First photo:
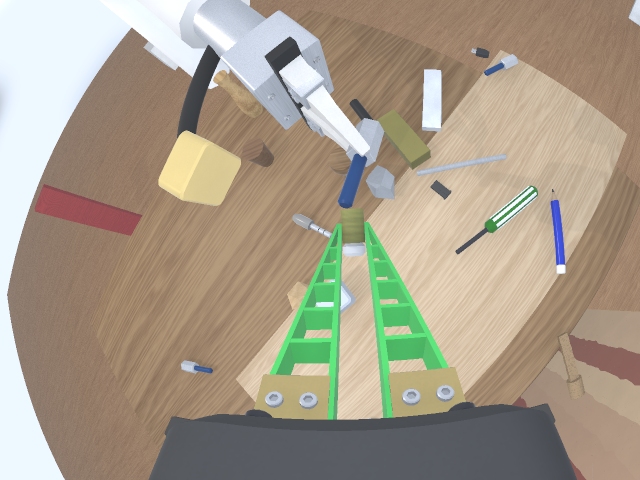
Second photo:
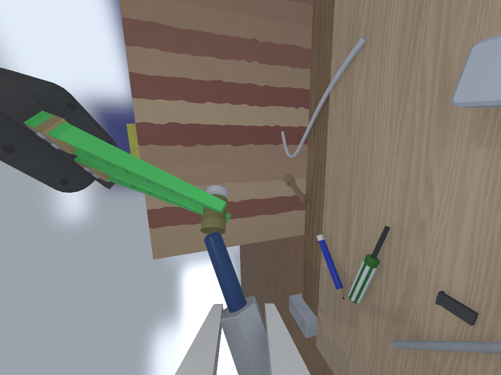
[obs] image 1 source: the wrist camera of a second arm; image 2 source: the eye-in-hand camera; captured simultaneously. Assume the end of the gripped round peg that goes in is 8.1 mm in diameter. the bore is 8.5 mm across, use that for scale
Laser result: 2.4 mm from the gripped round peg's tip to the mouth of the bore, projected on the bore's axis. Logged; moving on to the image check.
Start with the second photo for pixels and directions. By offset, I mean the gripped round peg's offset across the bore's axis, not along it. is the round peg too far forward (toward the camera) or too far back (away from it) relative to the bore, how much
too far forward, 3.9 mm

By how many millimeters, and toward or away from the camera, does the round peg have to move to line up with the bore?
3.9 mm away from the camera.

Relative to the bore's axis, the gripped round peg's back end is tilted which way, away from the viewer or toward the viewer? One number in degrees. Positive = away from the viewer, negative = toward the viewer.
14.3

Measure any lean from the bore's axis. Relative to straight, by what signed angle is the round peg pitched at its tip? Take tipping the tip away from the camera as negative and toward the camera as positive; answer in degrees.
+14.3°

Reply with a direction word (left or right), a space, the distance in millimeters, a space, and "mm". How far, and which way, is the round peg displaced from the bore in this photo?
left 0.7 mm

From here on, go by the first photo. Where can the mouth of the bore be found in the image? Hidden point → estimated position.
(352, 209)

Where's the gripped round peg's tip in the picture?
(344, 205)

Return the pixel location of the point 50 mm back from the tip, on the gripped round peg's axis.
(367, 136)

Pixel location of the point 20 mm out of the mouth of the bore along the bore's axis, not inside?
(349, 172)

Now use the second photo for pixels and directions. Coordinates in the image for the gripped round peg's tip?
(211, 233)

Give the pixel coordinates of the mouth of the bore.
(213, 231)

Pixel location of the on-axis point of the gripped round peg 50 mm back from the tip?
(254, 351)

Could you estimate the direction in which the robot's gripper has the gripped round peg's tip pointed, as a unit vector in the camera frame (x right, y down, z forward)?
[-0.39, -0.90, 0.19]

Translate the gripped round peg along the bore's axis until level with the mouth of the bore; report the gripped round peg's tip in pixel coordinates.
(211, 228)

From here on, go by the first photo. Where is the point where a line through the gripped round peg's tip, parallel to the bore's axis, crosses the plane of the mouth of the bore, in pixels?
(344, 210)

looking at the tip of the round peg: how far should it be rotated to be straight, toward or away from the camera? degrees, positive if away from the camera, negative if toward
+22.2°

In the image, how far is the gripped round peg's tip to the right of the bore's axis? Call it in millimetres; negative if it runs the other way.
-3.9

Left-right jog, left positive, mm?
-3.9 mm
